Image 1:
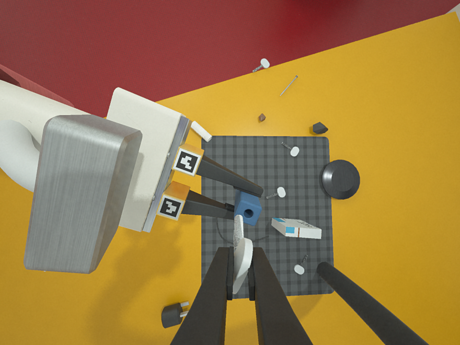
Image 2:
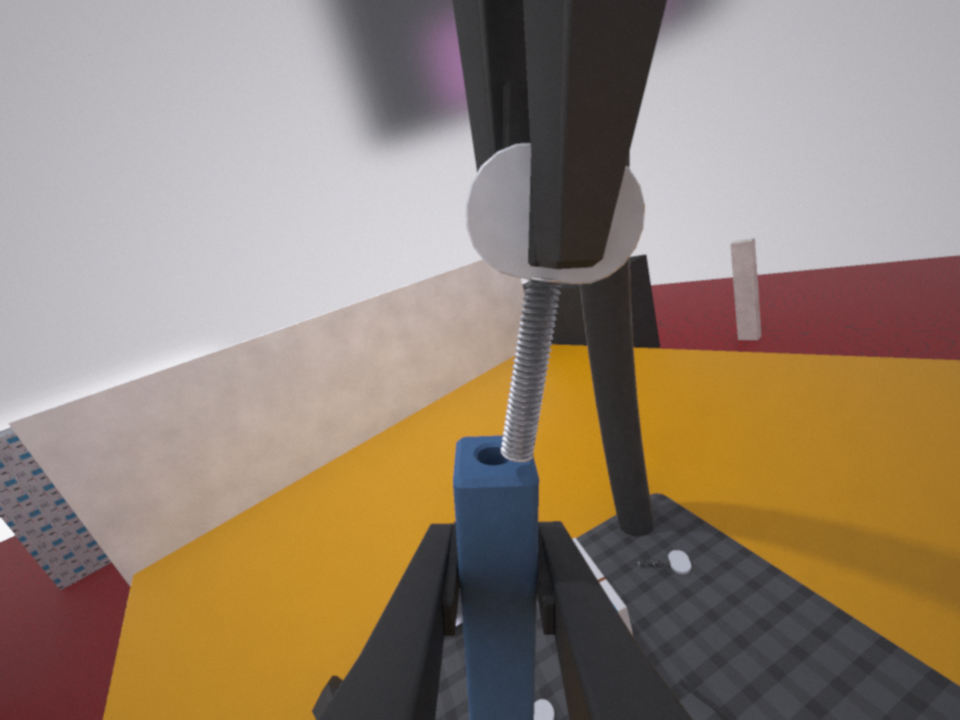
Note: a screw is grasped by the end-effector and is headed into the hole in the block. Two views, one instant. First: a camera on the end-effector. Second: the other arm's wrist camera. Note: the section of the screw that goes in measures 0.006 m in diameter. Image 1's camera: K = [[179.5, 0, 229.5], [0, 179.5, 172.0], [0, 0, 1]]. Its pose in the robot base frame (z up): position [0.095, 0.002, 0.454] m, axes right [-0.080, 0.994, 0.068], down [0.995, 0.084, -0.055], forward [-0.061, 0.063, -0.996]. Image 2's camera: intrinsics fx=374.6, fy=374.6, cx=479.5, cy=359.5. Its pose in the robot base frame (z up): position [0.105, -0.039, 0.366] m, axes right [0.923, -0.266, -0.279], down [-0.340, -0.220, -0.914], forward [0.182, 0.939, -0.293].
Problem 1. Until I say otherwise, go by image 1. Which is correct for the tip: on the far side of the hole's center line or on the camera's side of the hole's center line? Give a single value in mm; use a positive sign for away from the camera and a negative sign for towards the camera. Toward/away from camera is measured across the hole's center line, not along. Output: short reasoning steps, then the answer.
Image 1: tip at (238, 218), hole at (248, 214)
Image 2: tip at (516, 454), hole at (493, 453)
Let g be the gap along the axis, d the offset away from image 1's camera, and s the offset to the right in image 1
s ≈ -7.1 mm
In image 1 it looks 2.0 mm out along the axis: 0.39 g + 0.92 d + 0.06 s = 2.0
In image 2 it looks -0.2 mm out along the axis: 0.83 g + 0.25 d + 0.49 s = -0.2
Solving: g = 3.6 mm, d = 1.1 mm
So: 1.1

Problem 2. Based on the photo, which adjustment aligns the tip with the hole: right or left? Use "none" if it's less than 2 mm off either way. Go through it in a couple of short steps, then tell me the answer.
Tip at (238, 218), hole at (248, 214)
Gap along the axis ≈ 3.6 mm
Pushed straight in, it lands at (238, 216)
Its miss has a component of 9.9 px left
Scale that way ≈ 1.41 px/mm
Offset = 9.9 / 1.41 = 7.0 mm
So: Right

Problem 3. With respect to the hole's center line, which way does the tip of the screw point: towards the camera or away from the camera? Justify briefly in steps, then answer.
If it were straight, the screw would be seen about 24° from end-on
It's seen about 33° from end-on
Its tail end leans 33 - 24 = 9° away from the camera, so its tip points towards the camera
So: Towards

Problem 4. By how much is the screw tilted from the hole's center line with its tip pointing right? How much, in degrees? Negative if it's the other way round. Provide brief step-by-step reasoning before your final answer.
Tip at (238, 218)
30 mm back along its center line: (238, 249)
If it were straight, that would be at (238, 241)
The difference has a component of 0.7 px left
At about 1.88 px/mm, that's 0.7 / 1.88 = 0.4 mm
Its tail end leans asin(0.4 / 30) = 1° that way, so its tip points right
So: 1

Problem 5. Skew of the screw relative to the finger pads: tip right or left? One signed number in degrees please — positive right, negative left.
0
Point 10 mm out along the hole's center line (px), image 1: (249, 220)
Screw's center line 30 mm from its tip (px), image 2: (542, 286)
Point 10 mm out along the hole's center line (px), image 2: (492, 408)
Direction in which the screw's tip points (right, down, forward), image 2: [-0.11, 0.95, 0.28]
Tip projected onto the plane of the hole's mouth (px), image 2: (516, 470)

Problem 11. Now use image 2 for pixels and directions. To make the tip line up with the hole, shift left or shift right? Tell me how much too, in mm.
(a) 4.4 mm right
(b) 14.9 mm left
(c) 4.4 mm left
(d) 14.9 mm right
c

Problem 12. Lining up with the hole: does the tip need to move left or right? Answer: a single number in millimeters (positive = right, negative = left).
-4.4
